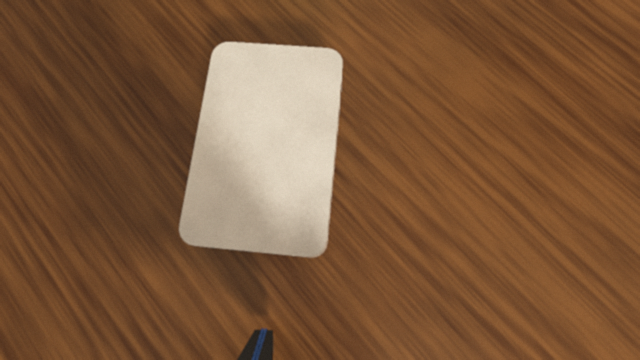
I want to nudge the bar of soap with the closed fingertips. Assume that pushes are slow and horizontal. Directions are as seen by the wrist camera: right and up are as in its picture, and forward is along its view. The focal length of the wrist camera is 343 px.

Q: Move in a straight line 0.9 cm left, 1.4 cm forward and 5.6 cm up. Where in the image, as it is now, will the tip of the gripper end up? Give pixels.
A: (247, 181)

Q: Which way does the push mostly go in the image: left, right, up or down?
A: up

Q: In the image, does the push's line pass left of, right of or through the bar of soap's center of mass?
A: Left of it

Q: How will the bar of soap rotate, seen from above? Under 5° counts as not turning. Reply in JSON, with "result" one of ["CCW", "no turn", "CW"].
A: {"result": "CW"}
